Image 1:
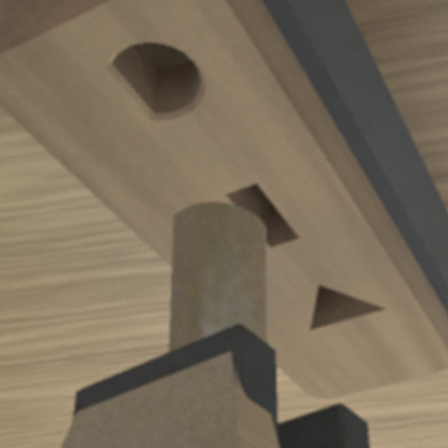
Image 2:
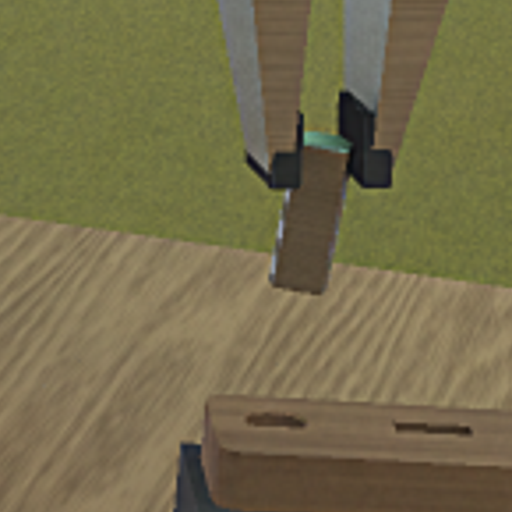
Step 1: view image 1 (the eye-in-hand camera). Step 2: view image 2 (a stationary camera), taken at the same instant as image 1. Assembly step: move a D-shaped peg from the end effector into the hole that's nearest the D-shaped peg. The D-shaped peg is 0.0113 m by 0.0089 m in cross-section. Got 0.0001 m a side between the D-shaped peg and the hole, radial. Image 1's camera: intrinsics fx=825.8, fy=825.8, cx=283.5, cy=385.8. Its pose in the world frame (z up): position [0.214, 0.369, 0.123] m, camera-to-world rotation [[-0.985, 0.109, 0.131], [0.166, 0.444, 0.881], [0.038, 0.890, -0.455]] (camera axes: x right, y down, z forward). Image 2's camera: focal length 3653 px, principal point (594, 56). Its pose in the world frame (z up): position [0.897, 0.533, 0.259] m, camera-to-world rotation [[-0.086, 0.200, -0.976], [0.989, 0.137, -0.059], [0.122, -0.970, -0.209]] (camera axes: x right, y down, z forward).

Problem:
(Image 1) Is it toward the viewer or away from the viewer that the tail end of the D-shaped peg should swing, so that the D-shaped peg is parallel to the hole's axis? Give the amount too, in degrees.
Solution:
toward, 5°
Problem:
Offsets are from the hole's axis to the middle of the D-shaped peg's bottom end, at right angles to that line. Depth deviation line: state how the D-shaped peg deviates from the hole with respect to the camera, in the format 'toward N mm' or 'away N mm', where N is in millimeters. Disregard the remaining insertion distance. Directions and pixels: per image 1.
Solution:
toward 2.0 mm
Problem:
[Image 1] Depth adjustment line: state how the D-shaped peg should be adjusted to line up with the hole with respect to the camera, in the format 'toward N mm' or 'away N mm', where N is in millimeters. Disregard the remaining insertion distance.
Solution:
away 2.0 mm
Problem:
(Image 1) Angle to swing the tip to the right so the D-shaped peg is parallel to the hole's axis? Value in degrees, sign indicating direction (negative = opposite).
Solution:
0
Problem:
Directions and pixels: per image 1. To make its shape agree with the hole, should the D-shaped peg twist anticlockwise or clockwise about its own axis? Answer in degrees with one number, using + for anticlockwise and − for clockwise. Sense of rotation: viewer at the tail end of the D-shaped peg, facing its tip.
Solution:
+10
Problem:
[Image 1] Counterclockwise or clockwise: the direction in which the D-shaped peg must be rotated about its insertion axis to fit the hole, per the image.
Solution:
counterclockwise
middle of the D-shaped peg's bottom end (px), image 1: (216, 227)
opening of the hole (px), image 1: (155, 83)
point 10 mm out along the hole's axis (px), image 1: (152, 142)
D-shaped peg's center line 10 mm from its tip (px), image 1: (215, 307)
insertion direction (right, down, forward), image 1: [-0.04, -0.89, 0.46]
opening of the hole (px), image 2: (275, 420)
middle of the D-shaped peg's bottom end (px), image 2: (297, 287)
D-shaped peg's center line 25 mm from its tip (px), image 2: (321, 162)
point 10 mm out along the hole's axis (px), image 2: (280, 369)
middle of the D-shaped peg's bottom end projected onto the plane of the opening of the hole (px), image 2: (283, 408)
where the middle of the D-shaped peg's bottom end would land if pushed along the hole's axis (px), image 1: (216, 75)
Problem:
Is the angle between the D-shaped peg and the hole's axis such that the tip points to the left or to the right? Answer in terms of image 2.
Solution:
left
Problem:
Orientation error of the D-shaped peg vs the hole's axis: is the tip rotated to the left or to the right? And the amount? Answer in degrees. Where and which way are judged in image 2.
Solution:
left, 5°
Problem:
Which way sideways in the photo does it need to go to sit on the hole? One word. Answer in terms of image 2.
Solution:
left
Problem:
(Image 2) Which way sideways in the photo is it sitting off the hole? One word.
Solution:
right
